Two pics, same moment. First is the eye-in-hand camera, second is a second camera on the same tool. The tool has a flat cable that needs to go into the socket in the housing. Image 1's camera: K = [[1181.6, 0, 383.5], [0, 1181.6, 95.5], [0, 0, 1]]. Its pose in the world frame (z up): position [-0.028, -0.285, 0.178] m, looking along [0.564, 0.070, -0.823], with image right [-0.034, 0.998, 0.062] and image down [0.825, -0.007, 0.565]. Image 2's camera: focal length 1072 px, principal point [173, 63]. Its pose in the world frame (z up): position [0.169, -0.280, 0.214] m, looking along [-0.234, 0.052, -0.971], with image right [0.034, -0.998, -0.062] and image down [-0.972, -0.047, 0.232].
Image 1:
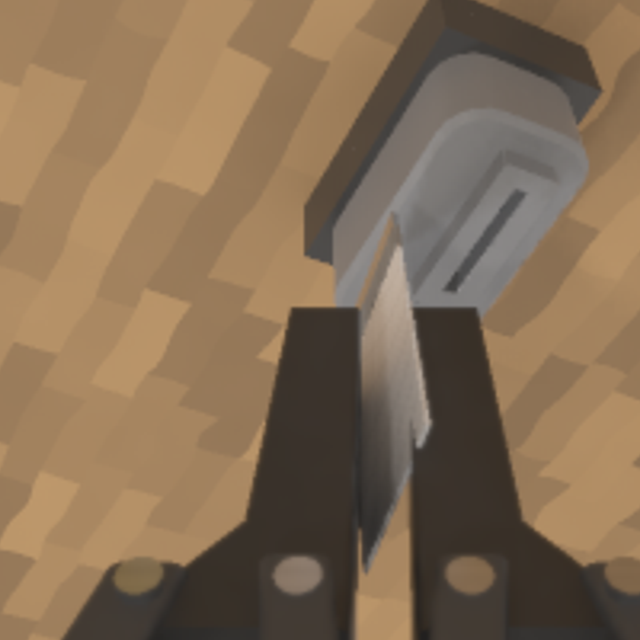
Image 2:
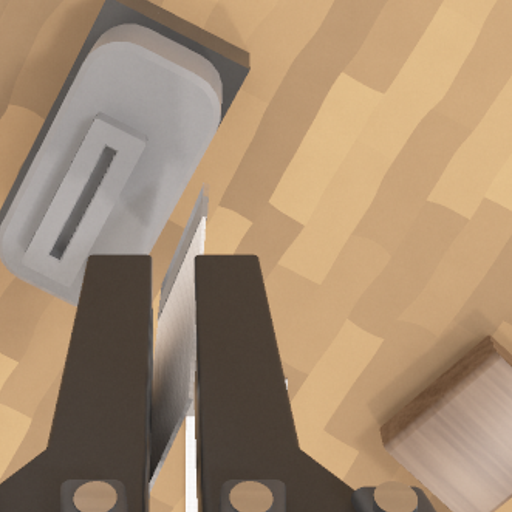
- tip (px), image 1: [370, 273]
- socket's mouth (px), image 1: [484, 243]
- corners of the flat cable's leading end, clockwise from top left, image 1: [391, 211], [397, 213], [351, 333], [345, 331]
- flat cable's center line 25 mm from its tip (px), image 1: [381, 370]
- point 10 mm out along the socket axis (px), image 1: [492, 287]
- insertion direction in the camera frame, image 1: [-0.06, -0.57, 0.82]
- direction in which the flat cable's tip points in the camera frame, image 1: [-0.07, -0.38, 0.92]
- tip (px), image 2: [185, 235]
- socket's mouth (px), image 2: [82, 204]
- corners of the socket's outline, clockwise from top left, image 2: [105, 146], [116, 152], [59, 260], [48, 255]
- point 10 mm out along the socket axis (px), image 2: [73, 225]
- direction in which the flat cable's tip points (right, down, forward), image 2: [0.07, -0.43, 0.90]
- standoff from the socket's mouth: 8.1 mm
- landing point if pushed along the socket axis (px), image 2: [187, 217]
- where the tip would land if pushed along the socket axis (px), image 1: [368, 238]
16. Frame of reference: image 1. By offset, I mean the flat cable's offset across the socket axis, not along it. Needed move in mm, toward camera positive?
-4.4 mm
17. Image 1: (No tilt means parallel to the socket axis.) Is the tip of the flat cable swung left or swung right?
It's swung left.
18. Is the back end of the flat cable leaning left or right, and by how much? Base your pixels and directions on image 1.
Right, 2°
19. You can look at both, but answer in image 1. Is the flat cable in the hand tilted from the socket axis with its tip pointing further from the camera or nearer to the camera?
further
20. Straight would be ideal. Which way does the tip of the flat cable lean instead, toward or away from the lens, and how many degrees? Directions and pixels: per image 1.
Away from the lens, 12°
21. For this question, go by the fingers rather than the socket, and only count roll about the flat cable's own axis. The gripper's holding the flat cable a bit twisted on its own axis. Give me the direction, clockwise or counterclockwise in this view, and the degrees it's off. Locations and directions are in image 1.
Clockwise, 19°
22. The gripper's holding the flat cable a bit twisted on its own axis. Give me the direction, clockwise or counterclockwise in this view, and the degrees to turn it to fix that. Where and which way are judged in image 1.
Counterclockwise, 19°
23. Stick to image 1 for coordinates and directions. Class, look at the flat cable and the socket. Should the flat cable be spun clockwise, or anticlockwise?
clockwise
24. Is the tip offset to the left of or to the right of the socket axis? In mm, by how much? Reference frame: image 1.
18.4 mm left
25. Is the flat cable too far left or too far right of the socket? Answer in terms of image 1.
left
